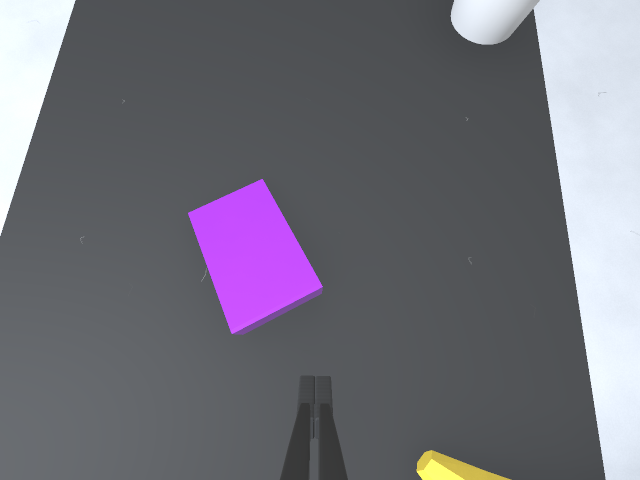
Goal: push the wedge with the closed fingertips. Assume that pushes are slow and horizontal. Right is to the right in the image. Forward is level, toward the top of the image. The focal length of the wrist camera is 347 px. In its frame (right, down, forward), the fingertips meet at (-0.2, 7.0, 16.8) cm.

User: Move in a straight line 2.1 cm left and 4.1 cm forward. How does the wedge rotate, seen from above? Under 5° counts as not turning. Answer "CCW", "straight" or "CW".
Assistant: straight
